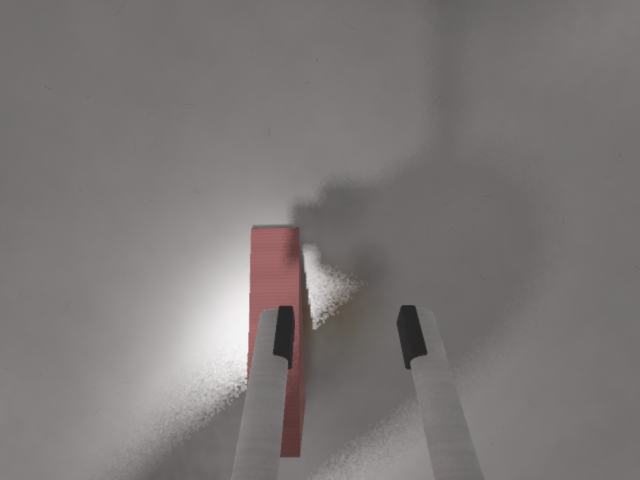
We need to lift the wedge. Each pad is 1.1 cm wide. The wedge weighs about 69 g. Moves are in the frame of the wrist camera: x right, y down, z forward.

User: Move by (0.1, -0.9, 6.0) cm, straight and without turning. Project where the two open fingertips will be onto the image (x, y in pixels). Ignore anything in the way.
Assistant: (304, 277) and (375, 276)

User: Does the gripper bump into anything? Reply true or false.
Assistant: true

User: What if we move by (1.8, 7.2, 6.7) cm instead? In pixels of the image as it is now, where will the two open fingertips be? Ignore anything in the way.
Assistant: (330, 399) and (399, 400)

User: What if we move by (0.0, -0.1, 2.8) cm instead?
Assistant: (298, 298) and (384, 298)

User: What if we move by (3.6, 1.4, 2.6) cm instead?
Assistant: (368, 329) and (455, 328)

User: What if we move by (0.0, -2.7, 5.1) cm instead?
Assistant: (301, 248) and (376, 248)
